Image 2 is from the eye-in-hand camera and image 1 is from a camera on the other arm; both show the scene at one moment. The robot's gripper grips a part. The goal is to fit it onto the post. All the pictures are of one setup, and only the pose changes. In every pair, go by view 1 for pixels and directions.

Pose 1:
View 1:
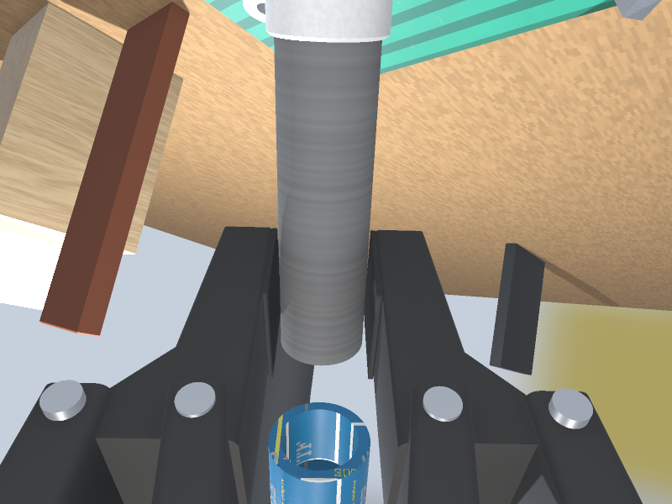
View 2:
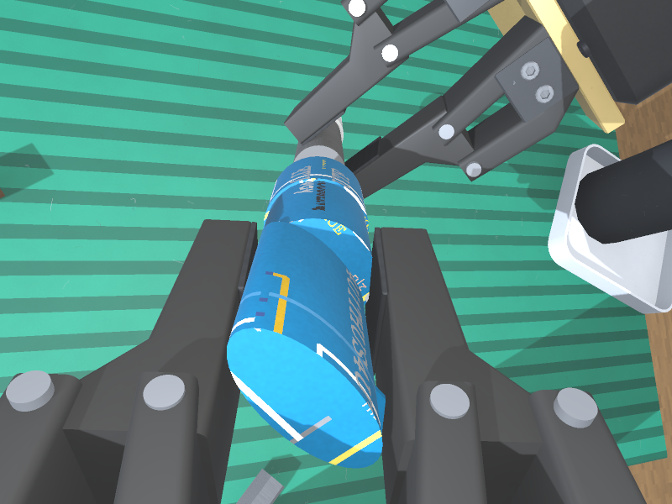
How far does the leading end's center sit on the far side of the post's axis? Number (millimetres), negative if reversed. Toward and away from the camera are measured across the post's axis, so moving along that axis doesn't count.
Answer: 0.0
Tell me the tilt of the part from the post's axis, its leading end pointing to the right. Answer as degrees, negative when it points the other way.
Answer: 0
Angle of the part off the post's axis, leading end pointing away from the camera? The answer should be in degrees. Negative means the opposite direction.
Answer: 0
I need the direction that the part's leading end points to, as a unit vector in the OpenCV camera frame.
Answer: [0.03, -0.88, -0.47]

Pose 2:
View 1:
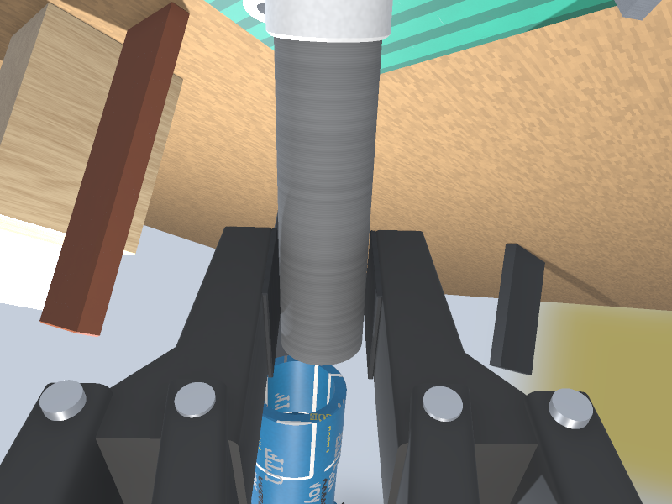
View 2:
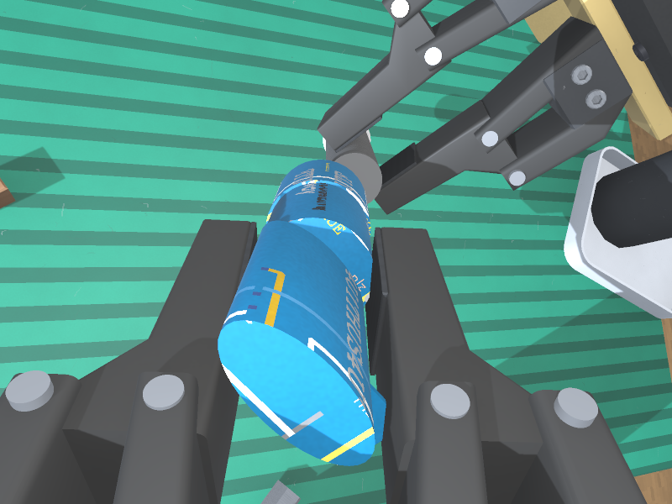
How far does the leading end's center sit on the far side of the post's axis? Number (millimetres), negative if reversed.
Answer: 7.9
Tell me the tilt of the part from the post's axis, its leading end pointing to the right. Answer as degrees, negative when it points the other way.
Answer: 2
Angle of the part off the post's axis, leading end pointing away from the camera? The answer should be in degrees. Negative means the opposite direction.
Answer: 0
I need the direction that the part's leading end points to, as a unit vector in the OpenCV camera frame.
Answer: [0.06, -0.88, -0.47]

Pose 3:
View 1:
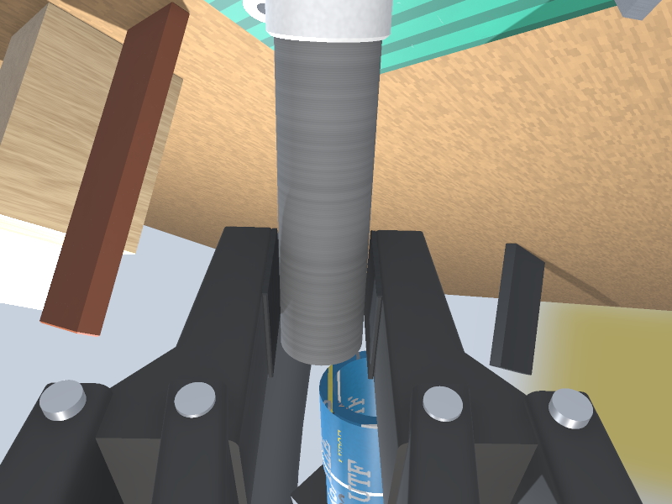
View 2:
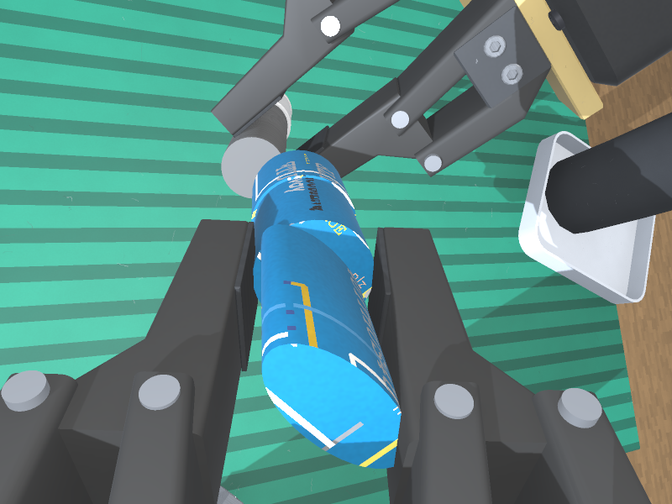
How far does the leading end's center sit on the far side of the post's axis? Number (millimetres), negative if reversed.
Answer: -5.1
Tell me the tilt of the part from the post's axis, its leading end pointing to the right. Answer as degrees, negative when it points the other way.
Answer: -3
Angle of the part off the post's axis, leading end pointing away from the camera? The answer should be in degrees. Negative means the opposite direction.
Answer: 2
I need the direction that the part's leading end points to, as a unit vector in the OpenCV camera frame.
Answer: [-0.03, -0.90, -0.44]
